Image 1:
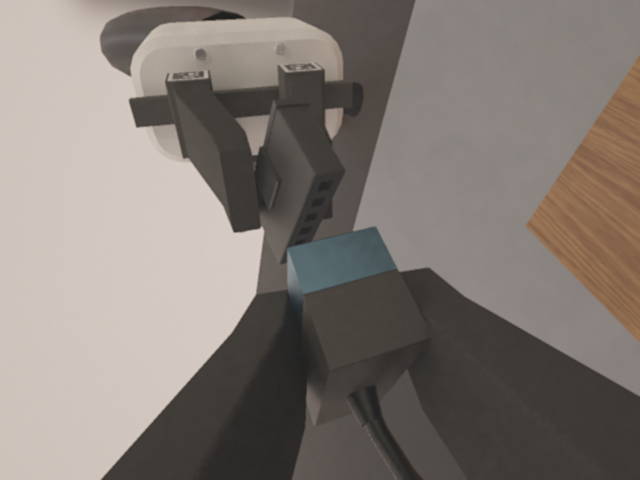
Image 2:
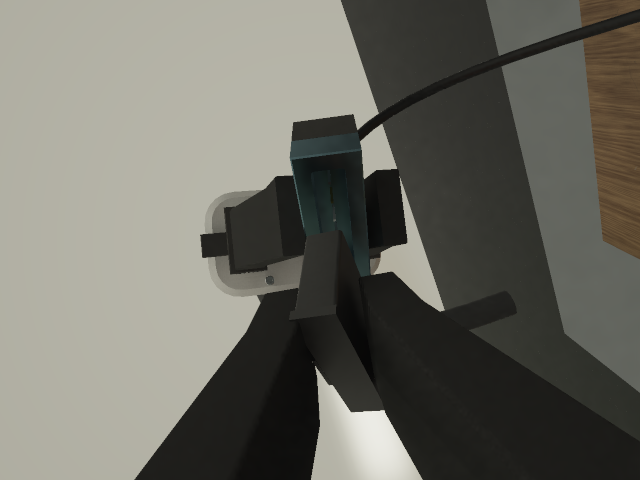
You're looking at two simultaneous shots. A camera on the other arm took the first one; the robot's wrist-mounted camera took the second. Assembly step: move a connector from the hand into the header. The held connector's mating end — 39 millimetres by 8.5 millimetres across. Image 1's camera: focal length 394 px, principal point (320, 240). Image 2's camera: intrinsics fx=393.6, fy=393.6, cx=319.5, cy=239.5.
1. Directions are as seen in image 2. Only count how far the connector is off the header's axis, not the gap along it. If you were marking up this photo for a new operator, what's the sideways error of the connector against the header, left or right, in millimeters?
Right, 1.9 mm
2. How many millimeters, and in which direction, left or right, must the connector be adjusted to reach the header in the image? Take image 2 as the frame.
1.9 mm, left
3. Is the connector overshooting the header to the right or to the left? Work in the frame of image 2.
right
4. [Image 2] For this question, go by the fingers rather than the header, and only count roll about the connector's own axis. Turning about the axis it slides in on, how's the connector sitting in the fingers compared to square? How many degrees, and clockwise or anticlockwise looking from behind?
12 degrees anticlockwise
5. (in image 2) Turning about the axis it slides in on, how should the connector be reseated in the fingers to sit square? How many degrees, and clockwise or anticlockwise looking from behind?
12 degrees clockwise
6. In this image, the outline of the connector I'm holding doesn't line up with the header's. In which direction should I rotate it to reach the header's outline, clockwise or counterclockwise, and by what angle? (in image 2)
Clockwise, 12°.
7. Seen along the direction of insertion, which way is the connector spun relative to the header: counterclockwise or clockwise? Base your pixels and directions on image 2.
It's spun counterclockwise.
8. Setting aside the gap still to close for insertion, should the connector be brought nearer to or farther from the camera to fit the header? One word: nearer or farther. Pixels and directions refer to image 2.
nearer
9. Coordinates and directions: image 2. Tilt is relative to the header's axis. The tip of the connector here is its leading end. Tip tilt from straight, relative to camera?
6° toward the camera.
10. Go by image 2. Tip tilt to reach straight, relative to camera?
6° away from the camera.
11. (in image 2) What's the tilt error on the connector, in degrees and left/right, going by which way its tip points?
6° right
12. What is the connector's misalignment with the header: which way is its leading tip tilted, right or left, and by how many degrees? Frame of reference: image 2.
Right, 6 degrees
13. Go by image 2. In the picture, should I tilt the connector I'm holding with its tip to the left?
Yes
